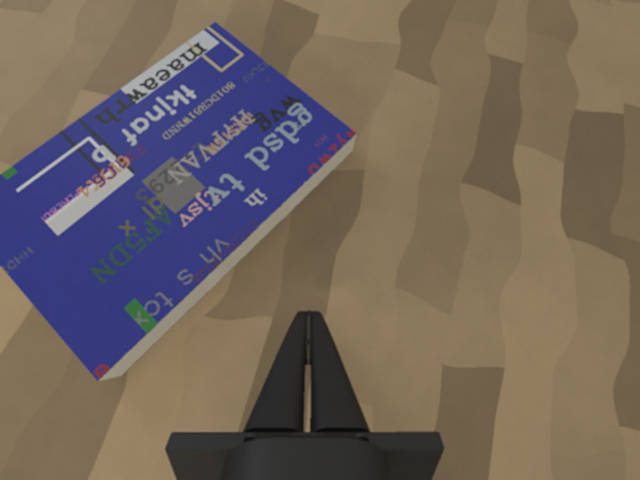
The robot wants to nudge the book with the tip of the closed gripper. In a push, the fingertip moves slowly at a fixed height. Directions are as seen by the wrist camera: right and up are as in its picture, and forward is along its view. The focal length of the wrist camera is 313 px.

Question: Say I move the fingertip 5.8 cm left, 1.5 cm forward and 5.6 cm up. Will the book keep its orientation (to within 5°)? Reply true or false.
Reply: true

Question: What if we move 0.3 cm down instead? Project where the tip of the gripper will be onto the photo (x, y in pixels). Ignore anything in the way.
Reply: (308, 318)
